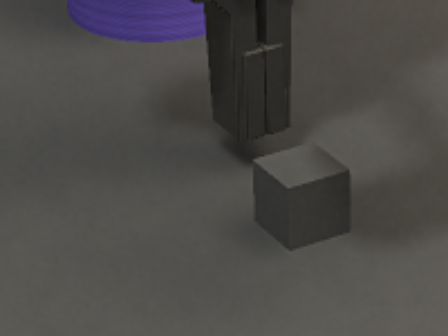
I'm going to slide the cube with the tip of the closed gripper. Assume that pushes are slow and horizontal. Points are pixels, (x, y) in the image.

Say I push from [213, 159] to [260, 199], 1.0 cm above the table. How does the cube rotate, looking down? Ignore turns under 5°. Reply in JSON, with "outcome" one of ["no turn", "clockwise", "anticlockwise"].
{"outcome": "anticlockwise"}
